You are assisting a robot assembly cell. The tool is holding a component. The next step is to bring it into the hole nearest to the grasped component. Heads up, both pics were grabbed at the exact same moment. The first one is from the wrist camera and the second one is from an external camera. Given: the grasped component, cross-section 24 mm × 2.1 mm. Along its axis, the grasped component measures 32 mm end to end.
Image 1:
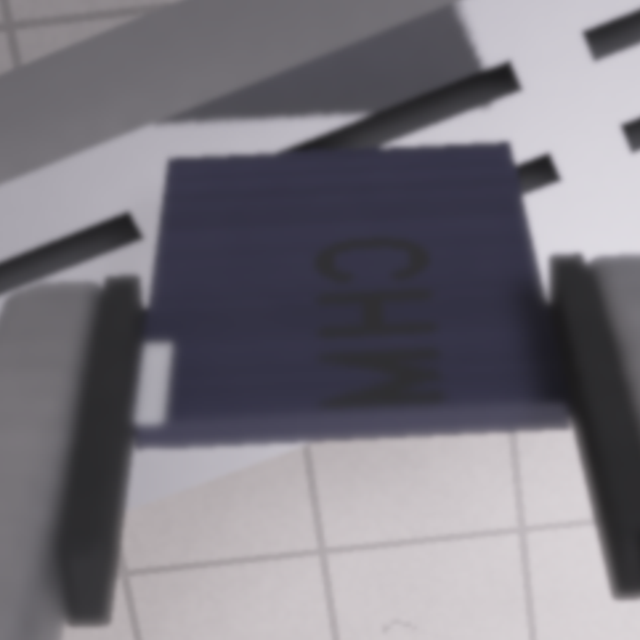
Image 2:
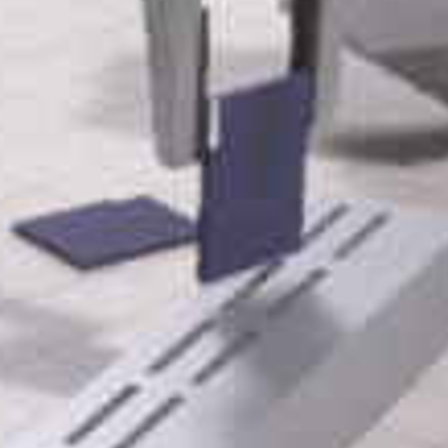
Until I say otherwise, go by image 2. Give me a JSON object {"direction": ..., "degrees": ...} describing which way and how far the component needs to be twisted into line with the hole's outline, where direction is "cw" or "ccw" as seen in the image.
{"direction": "ccw", "degrees": 21}

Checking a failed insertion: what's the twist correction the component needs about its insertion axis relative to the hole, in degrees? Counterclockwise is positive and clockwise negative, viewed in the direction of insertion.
21°

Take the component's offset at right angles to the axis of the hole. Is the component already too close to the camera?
Yes

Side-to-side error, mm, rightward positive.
-0.9 mm
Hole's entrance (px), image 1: (357, 137)
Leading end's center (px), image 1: (339, 161)
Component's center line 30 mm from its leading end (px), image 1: (351, 405)
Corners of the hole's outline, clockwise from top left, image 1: (195, 183), (510, 59), (523, 90), (210, 213)
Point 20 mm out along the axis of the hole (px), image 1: (367, 280)
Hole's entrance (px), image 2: (253, 284)
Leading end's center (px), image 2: (249, 267)
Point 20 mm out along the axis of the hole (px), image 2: (259, 173)
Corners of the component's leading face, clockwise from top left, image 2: (195, 283), (293, 248), (301, 252), (204, 287)
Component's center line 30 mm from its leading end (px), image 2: (257, 97)
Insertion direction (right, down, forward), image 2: [-0.04, 0.84, 0.54]
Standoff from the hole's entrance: 3.5 mm
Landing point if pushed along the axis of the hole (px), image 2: (248, 286)
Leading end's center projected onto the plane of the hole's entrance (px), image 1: (338, 139)
